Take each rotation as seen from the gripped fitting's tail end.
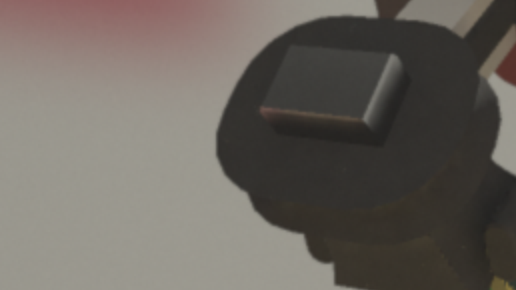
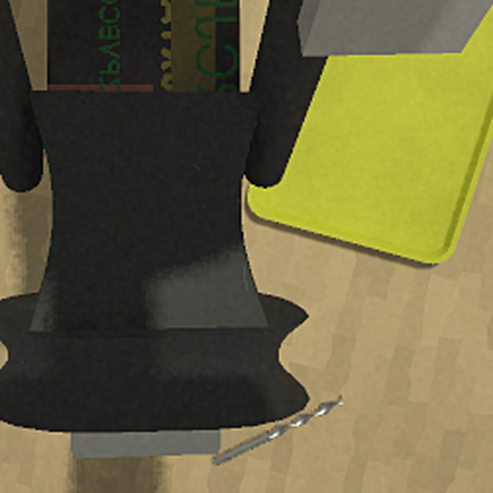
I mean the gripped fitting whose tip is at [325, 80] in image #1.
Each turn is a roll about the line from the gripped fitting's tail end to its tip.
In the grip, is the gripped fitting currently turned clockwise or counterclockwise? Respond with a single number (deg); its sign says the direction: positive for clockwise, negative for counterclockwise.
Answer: -4
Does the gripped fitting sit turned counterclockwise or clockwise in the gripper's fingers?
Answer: counterclockwise
